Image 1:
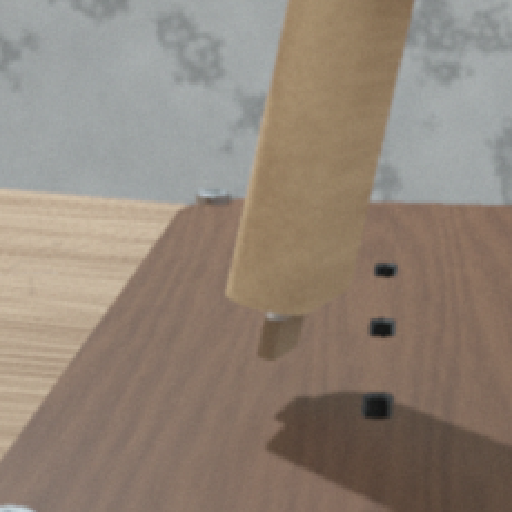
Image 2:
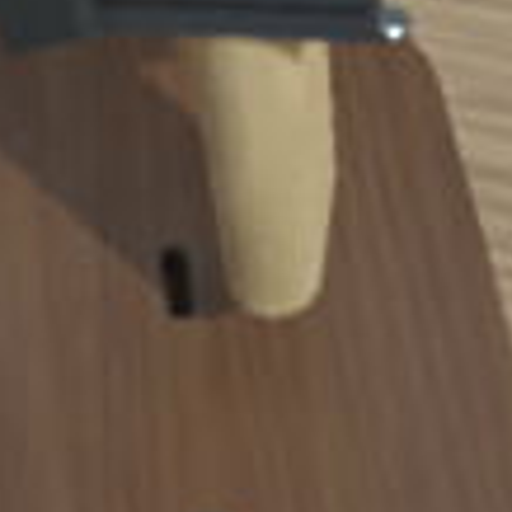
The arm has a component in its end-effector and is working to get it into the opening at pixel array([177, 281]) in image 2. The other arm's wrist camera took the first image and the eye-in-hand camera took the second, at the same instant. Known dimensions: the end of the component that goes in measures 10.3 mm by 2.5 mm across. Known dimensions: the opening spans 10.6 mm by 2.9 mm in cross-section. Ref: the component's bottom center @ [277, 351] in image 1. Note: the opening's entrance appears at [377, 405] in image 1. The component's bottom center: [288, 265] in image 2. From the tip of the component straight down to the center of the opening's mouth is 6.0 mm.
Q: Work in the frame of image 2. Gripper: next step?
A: Tilt the component's top 11 deg right and 2 deg to the far side, pivoting on its bottom. Twist it 16 deg counterclockwise, as seen from its top. Shift the component 13.0 mm left. Then slide it straight in.
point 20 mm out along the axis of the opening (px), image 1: [381, 249]
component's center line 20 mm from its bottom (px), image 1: [310, 198]
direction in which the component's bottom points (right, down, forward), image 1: [-0.24, 0.96, 0.17]
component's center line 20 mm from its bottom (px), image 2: [276, 157]
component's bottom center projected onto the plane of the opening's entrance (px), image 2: [282, 295]
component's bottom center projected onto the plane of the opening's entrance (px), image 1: [276, 397]

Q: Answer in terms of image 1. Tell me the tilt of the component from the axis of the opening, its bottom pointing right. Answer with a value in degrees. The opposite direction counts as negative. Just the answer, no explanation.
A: -11

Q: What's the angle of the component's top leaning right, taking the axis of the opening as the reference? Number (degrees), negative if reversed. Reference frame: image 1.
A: 11
